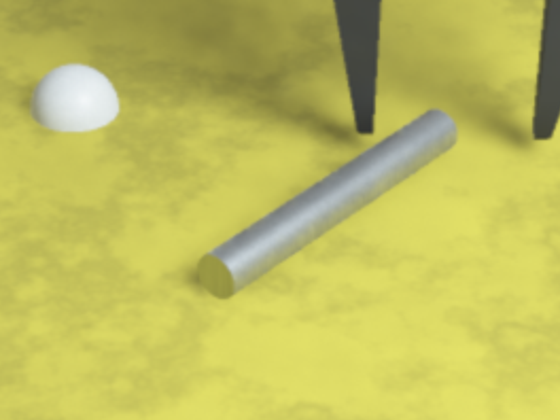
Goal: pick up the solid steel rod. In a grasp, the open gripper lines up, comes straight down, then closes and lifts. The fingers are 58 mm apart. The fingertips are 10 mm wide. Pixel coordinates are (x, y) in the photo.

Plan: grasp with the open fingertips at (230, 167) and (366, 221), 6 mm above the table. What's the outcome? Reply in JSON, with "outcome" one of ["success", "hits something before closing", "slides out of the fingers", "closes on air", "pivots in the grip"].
{"outcome": "success"}
